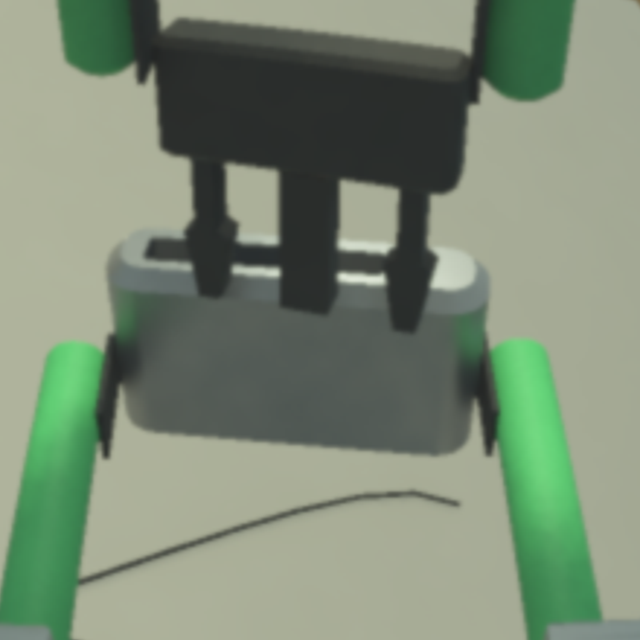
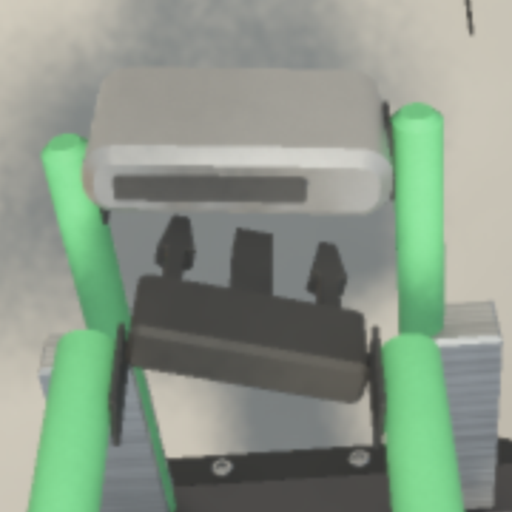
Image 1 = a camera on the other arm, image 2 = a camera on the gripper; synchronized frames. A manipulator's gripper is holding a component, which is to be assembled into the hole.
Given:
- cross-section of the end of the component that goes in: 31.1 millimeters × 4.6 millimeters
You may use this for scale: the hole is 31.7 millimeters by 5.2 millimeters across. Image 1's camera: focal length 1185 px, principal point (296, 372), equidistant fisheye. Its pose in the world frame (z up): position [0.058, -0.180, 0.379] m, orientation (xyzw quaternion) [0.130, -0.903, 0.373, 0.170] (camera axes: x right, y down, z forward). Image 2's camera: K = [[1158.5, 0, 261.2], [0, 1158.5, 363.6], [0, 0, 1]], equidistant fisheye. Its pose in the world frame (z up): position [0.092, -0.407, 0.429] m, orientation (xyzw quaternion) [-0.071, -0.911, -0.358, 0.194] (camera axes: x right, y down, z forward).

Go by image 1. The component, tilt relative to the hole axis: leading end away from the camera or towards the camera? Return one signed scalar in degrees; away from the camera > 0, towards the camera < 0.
-5.1

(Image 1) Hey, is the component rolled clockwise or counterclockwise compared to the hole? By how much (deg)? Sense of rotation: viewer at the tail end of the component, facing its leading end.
Clockwise, 10.5°

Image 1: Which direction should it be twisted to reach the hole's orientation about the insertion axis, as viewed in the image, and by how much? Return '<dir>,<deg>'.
counterclockwise,10.5

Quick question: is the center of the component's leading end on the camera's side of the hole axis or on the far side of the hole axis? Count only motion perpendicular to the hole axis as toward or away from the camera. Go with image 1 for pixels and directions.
Camera's side

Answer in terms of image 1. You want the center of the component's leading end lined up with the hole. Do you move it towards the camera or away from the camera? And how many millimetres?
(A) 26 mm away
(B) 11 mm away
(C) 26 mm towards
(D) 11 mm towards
B

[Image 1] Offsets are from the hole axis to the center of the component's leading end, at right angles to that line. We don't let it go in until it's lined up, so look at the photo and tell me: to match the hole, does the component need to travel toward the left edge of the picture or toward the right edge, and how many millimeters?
Toward the left edge, 6 mm

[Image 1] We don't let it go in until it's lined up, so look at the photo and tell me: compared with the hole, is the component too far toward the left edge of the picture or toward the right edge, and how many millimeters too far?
Toward the right edge, 6 mm

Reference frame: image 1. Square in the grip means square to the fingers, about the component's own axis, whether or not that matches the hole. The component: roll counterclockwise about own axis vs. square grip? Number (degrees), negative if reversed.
-10.6
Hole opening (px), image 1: (263, 255)
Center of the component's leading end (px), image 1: (309, 304)
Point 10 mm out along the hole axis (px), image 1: (262, 193)
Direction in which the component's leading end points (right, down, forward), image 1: [0.00, 0.78, 0.62]
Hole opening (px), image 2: (210, 188)
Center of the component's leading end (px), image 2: (252, 240)
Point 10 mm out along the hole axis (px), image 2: (207, 224)
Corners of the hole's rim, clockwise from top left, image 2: (112, 174), (308, 177), (306, 203), (113, 201)
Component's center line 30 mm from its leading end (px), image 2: (248, 348)
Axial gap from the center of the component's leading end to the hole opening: 1 mm
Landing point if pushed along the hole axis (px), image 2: (252, 238)
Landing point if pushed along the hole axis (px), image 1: (308, 308)

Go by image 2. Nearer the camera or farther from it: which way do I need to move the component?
Nearer the camera.

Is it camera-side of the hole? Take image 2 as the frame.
No.
